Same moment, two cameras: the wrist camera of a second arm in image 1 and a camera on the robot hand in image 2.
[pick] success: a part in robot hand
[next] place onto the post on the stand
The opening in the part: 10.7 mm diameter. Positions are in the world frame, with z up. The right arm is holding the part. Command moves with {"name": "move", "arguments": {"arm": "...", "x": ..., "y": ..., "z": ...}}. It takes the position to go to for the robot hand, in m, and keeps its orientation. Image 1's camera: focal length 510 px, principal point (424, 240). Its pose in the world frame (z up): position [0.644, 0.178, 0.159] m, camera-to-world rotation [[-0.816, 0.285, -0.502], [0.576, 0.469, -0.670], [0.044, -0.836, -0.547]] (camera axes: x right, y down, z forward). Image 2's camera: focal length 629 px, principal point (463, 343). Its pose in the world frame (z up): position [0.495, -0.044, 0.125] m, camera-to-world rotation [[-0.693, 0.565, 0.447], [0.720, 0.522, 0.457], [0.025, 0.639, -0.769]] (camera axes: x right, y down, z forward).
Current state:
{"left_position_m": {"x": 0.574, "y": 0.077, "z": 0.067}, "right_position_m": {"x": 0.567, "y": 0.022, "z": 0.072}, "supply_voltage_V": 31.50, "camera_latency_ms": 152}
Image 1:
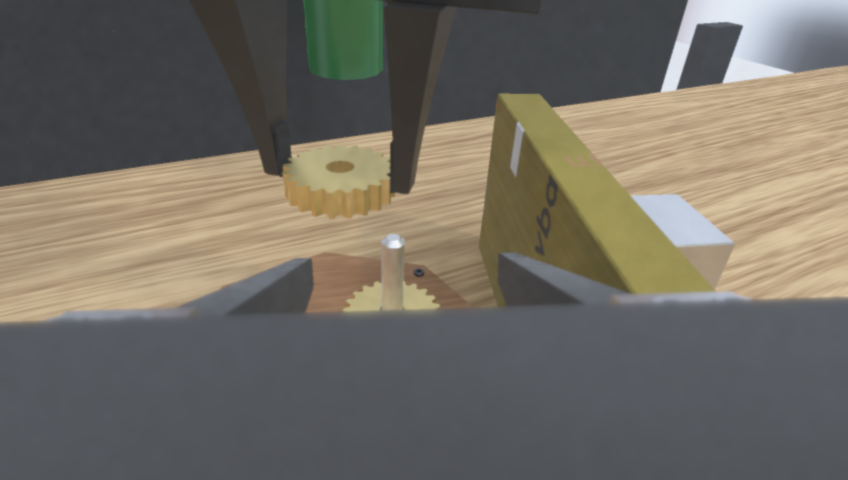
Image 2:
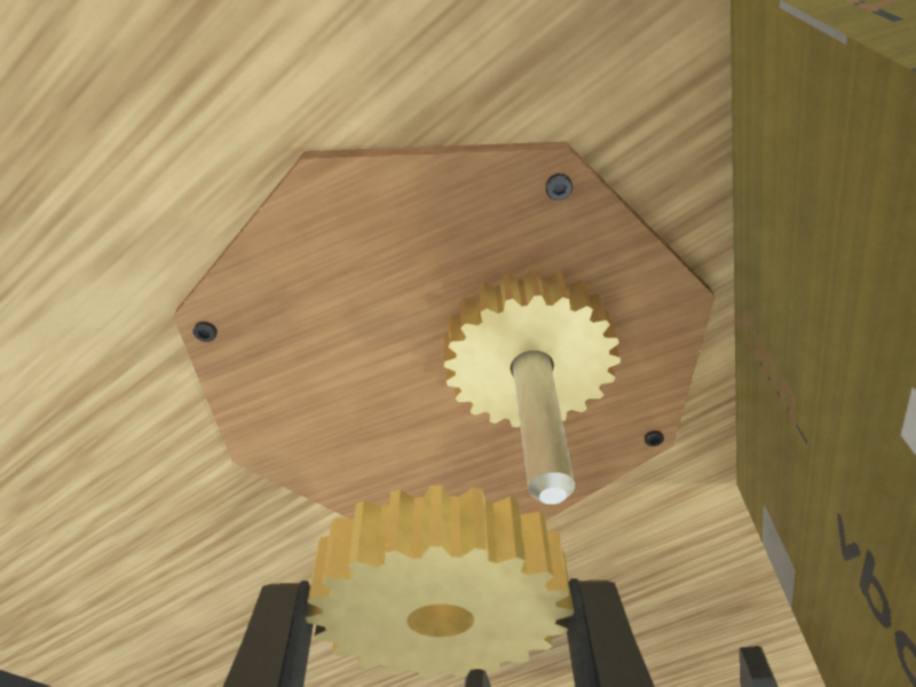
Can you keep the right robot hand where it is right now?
{"name": "move", "arguments": {"arm": "right", "x": 0.567, "y": 0.022, "z": 0.072}}
